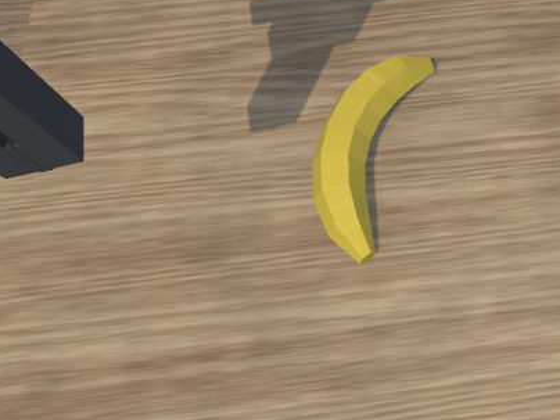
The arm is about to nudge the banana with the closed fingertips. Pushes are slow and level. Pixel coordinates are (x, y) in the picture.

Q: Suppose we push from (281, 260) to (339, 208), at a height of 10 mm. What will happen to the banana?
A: It slides, and turns counterclockwise by about 15° (seen from above).
